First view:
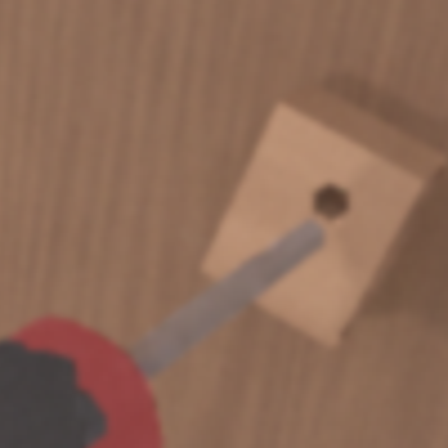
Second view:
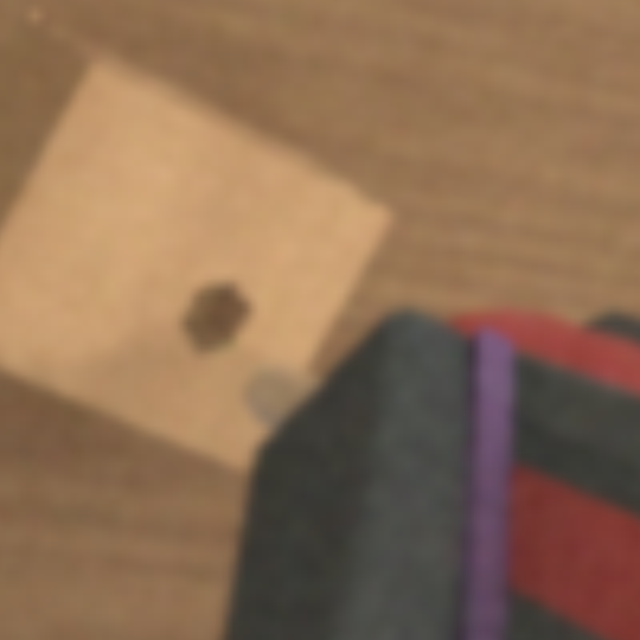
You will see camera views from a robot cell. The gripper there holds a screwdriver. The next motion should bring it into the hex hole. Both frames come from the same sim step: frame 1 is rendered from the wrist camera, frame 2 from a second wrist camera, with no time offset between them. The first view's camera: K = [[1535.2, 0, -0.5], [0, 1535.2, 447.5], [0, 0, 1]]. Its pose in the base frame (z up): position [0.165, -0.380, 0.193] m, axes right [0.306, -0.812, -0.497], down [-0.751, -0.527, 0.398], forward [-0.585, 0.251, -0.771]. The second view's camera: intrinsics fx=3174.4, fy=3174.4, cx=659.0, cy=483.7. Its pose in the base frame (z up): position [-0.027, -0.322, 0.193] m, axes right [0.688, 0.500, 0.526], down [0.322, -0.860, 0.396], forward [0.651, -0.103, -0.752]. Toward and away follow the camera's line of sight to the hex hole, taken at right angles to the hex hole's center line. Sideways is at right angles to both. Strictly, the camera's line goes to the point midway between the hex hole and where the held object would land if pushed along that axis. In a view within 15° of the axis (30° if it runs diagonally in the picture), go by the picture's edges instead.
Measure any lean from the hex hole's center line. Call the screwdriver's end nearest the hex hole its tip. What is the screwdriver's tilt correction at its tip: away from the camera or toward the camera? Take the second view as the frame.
The tip needs 17.2° toward the camera.
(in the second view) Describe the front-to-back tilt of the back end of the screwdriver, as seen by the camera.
Leaning toward the camera
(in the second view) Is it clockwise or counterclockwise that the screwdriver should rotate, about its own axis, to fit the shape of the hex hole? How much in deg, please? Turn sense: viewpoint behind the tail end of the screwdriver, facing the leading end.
Unclear from this view: probably between 17.0° clockwise and 11.0° counterclockwise. A closer look or another angle would help.
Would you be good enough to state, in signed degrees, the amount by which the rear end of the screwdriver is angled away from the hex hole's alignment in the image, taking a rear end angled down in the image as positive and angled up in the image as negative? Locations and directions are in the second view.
-4.7°
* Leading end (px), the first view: (313, 233)
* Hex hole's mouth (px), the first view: (330, 203)
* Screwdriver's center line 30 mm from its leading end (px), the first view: (158, 349)
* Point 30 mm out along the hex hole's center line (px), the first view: (240, 277)
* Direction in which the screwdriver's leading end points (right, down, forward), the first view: [0.68, -0.50, 0.54]
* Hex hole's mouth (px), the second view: (217, 317)
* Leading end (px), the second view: (272, 393)
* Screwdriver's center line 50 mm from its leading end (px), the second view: (550, 529)
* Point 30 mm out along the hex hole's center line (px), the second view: (427, 495)
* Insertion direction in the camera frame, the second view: [-0.53, -0.40, 0.75]
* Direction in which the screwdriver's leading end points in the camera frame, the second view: [-0.39, -0.16, 0.91]
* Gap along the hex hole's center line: 10 mm
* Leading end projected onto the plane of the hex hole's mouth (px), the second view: (206, 336)
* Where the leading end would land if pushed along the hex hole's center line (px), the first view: (340, 209)
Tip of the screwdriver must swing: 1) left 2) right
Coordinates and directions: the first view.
1
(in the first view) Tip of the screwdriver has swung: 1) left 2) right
2
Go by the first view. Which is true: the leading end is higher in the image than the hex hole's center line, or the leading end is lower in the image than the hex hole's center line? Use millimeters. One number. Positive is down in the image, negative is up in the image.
1
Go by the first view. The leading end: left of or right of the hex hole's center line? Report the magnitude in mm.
Right, 1 mm
